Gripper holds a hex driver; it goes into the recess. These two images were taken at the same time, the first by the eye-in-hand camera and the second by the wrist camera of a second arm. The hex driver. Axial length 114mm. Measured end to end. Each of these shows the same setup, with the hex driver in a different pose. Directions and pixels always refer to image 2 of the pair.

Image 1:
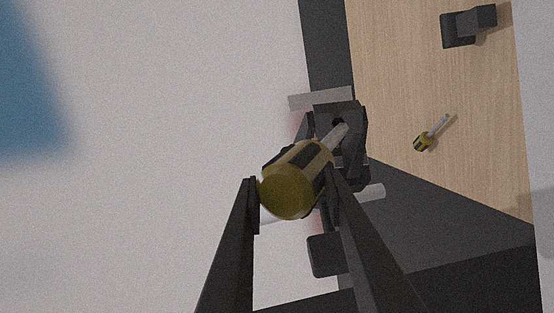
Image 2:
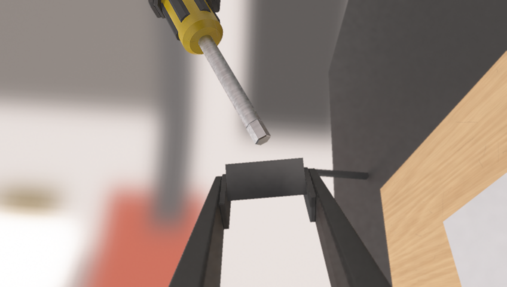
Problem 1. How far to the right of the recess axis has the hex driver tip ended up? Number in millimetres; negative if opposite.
1.2
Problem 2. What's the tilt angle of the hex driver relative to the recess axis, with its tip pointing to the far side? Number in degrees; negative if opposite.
-15
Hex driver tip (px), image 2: [263, 140]
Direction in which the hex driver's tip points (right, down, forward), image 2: [0.46, 0.81, -0.38]

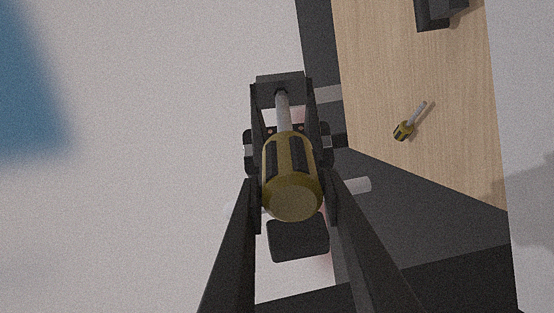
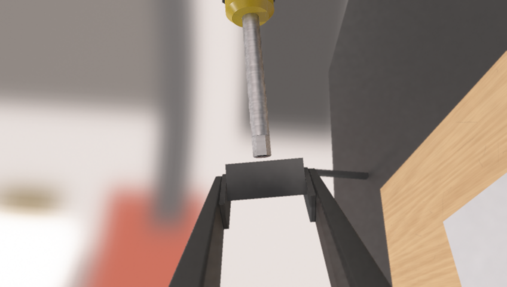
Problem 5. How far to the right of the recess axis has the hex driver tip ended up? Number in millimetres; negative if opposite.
0.0
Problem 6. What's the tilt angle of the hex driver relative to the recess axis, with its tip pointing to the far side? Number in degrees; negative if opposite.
0
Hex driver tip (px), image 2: [262, 157]
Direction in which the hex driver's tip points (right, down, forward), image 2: [0.08, 0.99, -0.15]
